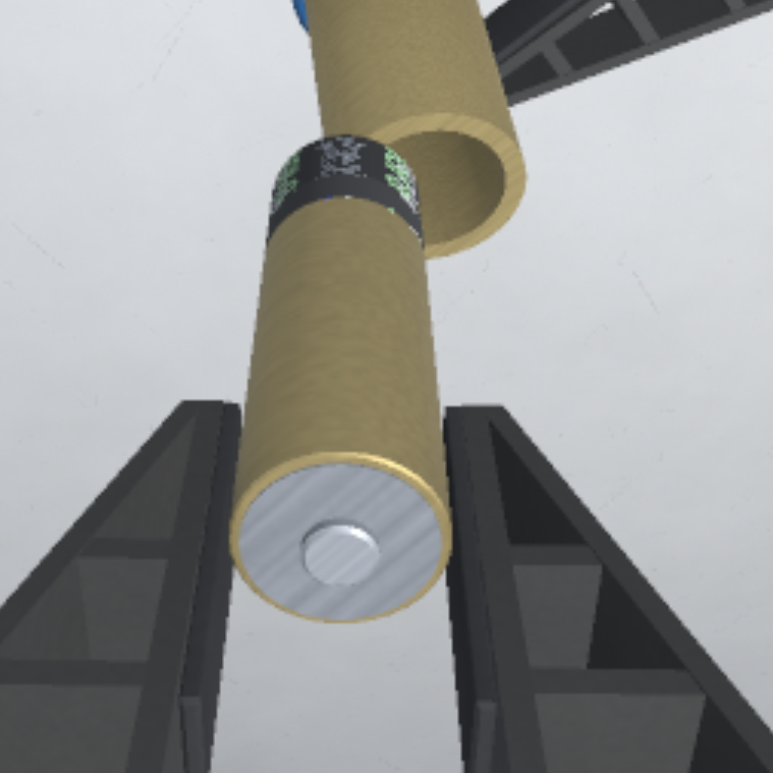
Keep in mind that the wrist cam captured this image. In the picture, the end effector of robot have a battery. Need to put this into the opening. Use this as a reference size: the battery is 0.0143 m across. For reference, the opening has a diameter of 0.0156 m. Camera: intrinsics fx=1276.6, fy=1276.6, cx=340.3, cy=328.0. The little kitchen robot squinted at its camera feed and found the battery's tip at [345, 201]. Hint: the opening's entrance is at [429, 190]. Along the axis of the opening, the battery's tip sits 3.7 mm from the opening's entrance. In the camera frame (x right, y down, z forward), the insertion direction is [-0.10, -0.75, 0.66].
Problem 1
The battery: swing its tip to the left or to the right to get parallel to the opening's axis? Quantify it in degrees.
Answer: Left, 3 degrees

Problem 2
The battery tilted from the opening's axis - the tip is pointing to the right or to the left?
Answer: Right

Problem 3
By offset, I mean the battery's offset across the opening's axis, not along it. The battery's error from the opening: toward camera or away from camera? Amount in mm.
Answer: Toward camera, 4.0 mm.

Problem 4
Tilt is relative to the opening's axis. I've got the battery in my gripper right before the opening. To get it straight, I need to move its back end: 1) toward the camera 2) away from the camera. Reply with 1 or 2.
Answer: 2

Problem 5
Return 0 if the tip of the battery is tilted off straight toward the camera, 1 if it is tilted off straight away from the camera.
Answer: 1

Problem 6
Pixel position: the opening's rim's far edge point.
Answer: [436, 244]

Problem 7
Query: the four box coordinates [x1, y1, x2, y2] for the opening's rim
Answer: [352, 130, 505, 245]

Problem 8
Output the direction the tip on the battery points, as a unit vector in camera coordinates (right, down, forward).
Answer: [0.01, -0.52, 0.85]

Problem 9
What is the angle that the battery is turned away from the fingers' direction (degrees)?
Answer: 0 degrees

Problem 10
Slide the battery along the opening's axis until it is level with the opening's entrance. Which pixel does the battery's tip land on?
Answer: [341, 176]

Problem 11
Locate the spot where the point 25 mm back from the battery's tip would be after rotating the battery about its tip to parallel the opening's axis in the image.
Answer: [375, 404]
